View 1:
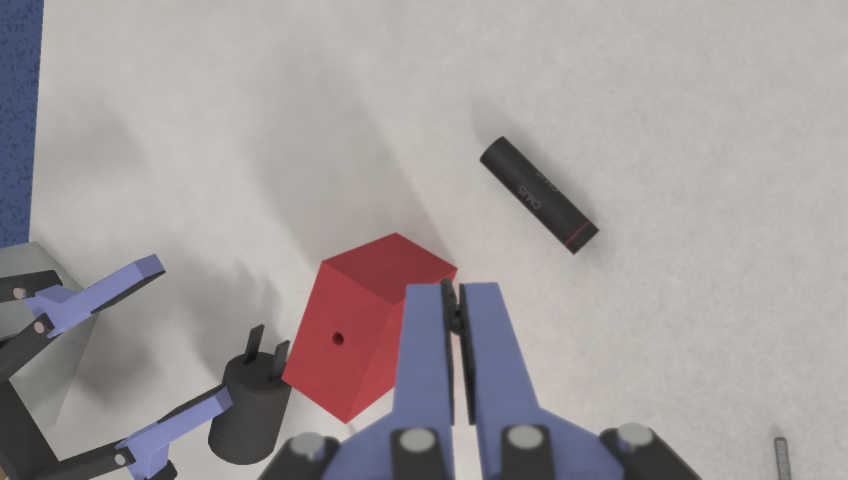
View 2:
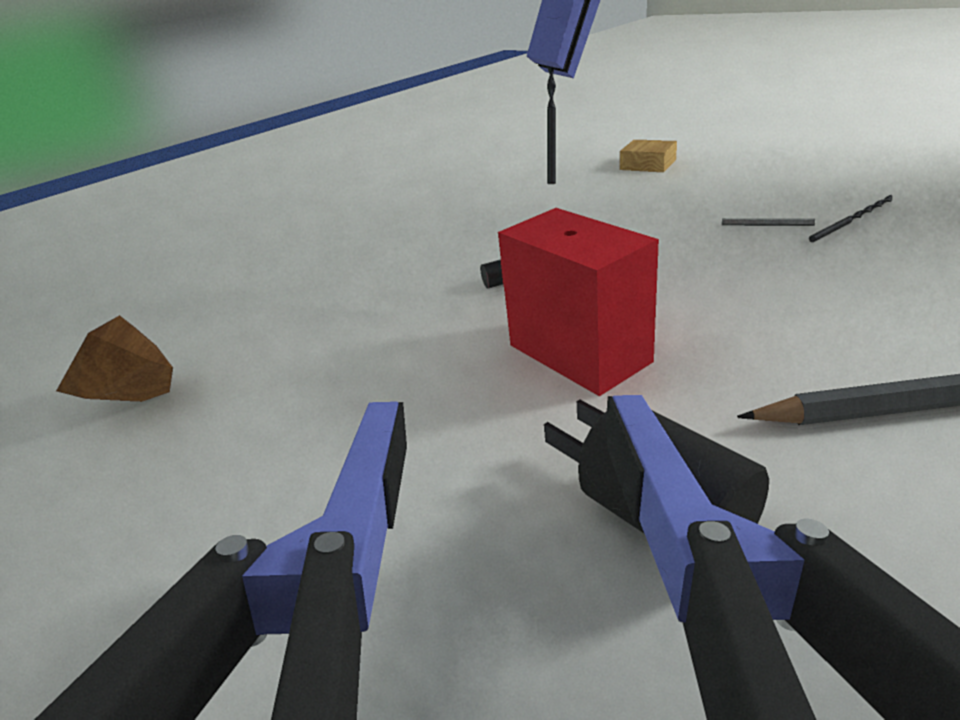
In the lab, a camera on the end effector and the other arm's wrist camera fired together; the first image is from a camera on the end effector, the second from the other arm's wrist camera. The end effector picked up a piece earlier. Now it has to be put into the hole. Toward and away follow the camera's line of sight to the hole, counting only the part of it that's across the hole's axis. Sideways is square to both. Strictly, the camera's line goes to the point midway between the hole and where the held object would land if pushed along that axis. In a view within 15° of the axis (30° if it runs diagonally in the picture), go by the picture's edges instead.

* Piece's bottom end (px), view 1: x=445, y=283
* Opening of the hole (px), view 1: x=337, y=338
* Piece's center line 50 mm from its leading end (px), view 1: x=454, y=318
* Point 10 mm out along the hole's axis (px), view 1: x=318, y=350
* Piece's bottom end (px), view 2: x=551, y=183
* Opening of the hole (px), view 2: x=570, y=232
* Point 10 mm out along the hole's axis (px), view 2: x=568, y=202
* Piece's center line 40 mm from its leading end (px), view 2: x=551, y=71
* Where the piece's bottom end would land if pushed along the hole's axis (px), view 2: x=551, y=188
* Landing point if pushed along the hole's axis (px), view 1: x=448, y=281

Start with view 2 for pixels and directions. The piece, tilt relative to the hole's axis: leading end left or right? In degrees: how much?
Left, 3 degrees

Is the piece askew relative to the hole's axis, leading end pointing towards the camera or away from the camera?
Towards

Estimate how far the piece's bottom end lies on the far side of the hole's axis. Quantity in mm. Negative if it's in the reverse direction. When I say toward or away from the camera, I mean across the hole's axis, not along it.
42.7

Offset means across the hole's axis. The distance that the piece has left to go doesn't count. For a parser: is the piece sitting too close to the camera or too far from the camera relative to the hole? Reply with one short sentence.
It is too far from the camera.

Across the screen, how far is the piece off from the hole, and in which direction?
5.4 mm to the left

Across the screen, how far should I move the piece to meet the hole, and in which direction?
5.4 mm to the right

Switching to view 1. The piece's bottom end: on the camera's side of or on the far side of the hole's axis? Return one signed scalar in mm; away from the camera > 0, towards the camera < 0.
-43.0
